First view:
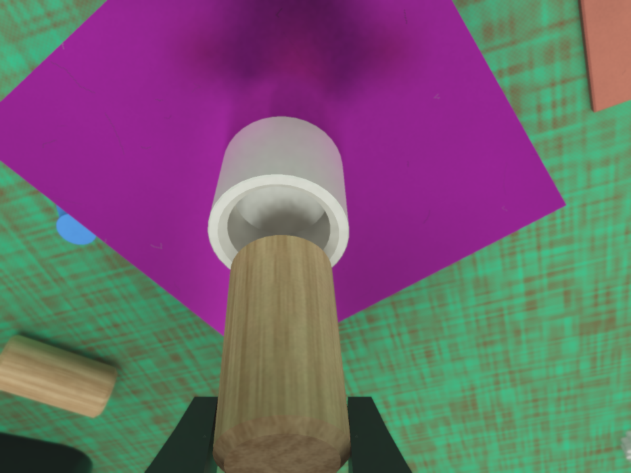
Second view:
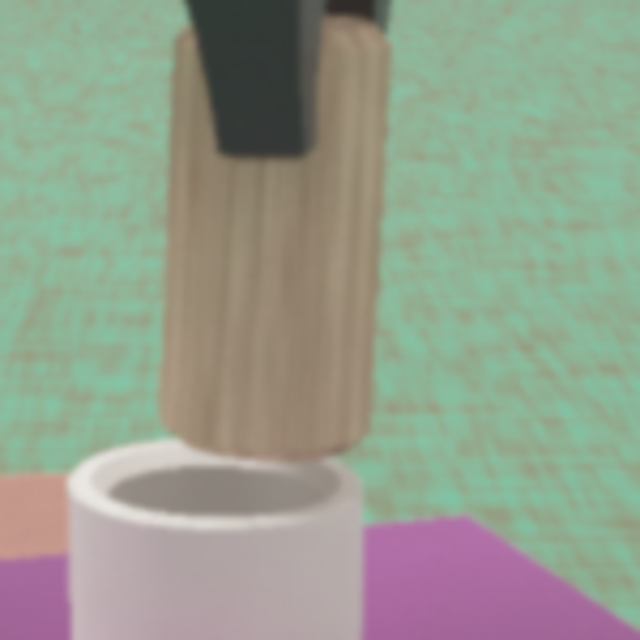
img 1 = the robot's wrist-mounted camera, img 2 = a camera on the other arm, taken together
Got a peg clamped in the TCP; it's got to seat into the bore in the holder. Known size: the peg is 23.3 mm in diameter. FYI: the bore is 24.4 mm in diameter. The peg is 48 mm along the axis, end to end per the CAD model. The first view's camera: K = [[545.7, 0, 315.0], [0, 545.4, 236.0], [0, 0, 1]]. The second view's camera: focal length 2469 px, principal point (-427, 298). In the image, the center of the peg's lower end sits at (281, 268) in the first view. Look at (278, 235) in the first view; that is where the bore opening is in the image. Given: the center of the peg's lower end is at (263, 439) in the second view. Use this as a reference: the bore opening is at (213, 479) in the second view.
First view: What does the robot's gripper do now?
Swing the peg's back end 2° left, pivoting on its tip. Move the peg 1.1 mm left and 5.5 mm towards the camera. Then slide it straight in.
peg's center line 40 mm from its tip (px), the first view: (282, 423)
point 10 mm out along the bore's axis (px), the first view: (276, 263)
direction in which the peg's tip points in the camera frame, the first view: [-0.05, -0.64, 0.77]
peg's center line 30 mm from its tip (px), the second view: (274, 180)
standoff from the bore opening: 5.2 mm
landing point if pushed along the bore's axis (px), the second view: (263, 483)
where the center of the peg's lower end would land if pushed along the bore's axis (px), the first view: (282, 253)
